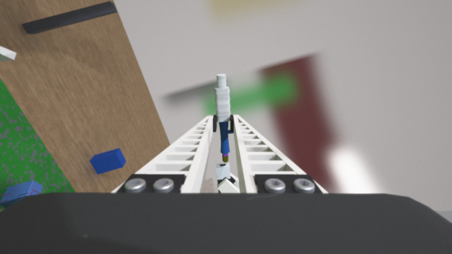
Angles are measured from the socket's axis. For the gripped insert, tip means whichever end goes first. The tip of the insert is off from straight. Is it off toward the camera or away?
away

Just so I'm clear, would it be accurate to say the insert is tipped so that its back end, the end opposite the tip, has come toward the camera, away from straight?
Yes

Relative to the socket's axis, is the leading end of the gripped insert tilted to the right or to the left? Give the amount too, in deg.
1° left

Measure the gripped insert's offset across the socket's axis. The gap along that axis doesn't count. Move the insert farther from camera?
No

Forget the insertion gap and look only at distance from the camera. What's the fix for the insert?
Move it toward the camera.

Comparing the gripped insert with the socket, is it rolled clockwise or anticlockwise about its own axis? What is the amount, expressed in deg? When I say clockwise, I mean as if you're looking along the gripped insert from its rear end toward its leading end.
Hard to tell from this view: somewhere between 53° clockwise and 24° anticlockwise. I'd look again from closer, or from another side.

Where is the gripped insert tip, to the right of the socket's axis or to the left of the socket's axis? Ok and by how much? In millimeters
3 mm right

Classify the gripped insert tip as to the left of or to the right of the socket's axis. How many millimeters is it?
3 mm right

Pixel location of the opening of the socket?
(222, 165)

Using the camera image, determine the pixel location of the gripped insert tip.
(225, 161)

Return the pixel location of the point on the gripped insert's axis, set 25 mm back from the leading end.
(224, 136)

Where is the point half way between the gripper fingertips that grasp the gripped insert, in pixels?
(223, 120)

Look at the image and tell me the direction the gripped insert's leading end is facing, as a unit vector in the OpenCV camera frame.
[0.05, 0.90, 0.44]

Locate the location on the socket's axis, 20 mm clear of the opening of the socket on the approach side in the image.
(220, 143)

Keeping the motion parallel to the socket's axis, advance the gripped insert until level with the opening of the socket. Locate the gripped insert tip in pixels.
(225, 163)
